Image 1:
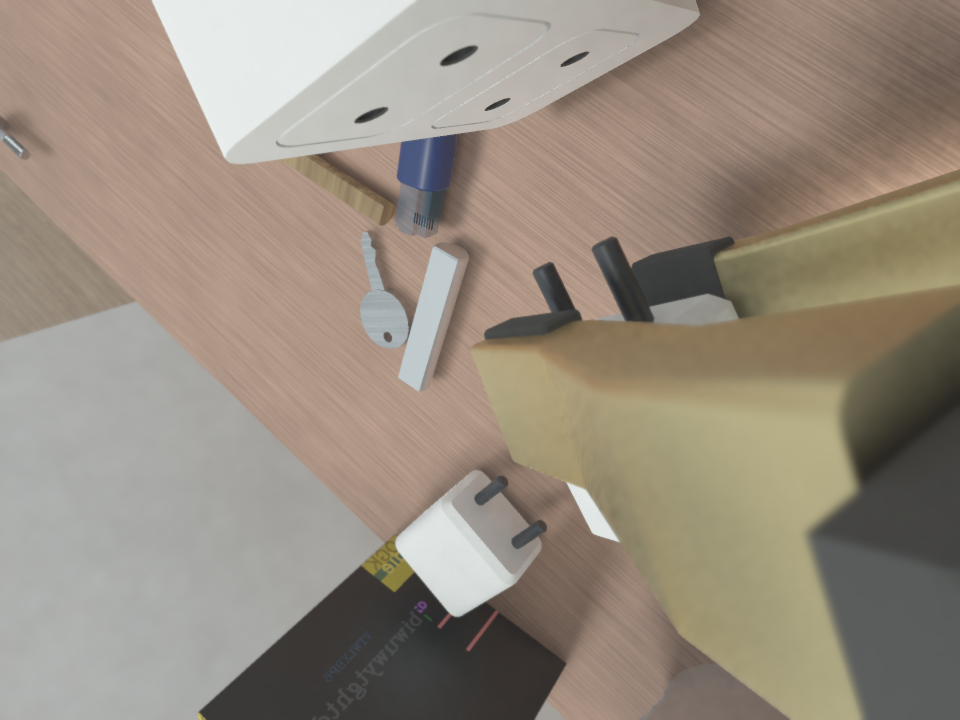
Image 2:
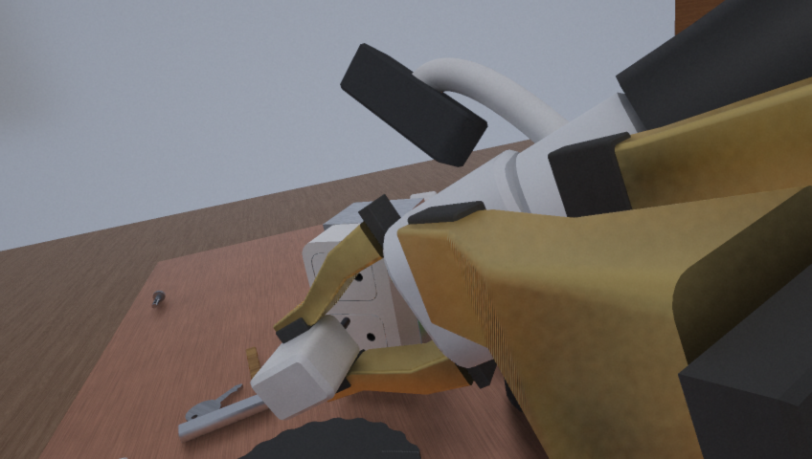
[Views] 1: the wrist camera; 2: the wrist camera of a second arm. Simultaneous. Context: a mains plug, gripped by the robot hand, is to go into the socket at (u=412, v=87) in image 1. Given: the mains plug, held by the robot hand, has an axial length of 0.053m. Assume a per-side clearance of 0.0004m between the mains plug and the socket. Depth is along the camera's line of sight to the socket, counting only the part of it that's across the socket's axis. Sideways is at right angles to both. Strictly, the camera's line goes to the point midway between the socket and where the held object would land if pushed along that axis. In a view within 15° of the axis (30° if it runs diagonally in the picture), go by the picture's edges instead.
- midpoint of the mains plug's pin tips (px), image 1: (569,254)
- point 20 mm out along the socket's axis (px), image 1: (463,212)
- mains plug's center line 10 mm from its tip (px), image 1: (594,306)
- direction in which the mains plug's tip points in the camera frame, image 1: [-0.45, -0.88, -0.14]
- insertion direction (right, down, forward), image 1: [-0.38, -0.91, -0.16]
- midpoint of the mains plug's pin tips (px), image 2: (334,327)
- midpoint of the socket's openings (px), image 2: (343,277)
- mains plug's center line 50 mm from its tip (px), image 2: (292,387)
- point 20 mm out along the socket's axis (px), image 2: (328,292)
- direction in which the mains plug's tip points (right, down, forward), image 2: [0.23, -0.38, 0.90]
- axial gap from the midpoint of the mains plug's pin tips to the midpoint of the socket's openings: 32.9 mm
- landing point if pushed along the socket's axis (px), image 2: (359,299)
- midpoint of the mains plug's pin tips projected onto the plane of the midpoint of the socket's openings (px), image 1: (497,64)
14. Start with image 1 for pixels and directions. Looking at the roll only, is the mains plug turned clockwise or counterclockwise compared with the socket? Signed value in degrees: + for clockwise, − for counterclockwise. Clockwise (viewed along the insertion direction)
-27.1
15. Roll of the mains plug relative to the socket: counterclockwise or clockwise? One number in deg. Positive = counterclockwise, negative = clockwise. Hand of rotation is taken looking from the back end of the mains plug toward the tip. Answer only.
27.1
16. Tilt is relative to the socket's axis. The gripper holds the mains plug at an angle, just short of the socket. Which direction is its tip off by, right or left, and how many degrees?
Left, 4.7 degrees
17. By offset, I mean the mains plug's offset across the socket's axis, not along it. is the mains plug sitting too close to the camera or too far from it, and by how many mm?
too far from the camera, 8.8 mm
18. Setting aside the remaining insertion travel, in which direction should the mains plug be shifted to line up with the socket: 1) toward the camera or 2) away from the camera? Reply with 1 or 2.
1
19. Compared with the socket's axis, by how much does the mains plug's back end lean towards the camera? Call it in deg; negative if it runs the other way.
0.5
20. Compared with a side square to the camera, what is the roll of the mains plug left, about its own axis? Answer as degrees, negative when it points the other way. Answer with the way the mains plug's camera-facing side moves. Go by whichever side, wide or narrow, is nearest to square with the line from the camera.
-35.2
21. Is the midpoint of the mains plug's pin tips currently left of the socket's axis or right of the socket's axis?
right
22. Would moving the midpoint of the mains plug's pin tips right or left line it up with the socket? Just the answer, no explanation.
left
